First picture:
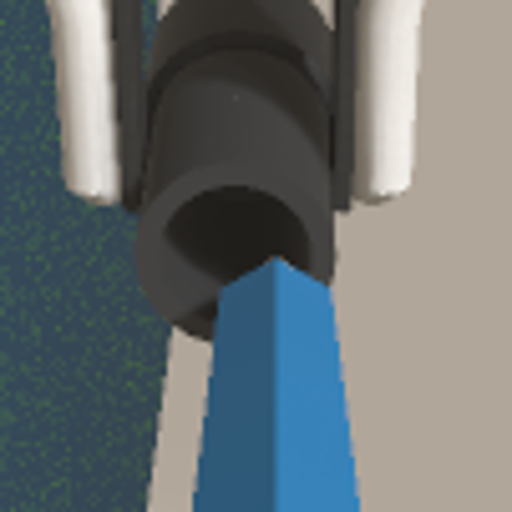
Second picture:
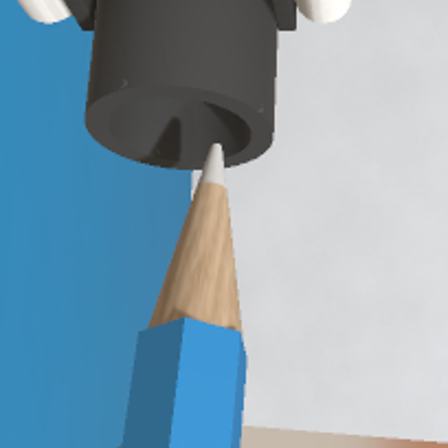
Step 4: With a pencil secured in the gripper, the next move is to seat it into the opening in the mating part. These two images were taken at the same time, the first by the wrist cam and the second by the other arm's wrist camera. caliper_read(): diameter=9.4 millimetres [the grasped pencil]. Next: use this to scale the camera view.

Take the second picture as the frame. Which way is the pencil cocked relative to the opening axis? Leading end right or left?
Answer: right
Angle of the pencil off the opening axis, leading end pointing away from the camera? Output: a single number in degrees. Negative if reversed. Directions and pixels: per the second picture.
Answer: 13
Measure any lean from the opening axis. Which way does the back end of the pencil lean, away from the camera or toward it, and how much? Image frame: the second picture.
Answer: Toward the camera, 13 degrees.
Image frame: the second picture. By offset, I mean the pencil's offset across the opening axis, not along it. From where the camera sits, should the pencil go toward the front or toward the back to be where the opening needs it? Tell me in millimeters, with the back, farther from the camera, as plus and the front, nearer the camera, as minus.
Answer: +0.9 mm
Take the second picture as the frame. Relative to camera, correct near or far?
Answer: Far
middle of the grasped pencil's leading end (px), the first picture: (276, 263)
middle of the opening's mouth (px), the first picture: (235, 257)
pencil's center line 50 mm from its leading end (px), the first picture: (276, 437)
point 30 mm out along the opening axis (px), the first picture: (227, 434)
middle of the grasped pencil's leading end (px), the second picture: (216, 146)
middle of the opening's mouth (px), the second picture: (180, 131)
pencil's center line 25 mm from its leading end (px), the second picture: (188, 395)
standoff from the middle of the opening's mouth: 1.6 mm
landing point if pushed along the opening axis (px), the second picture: (217, 130)
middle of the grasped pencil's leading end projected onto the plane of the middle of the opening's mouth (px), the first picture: (276, 255)
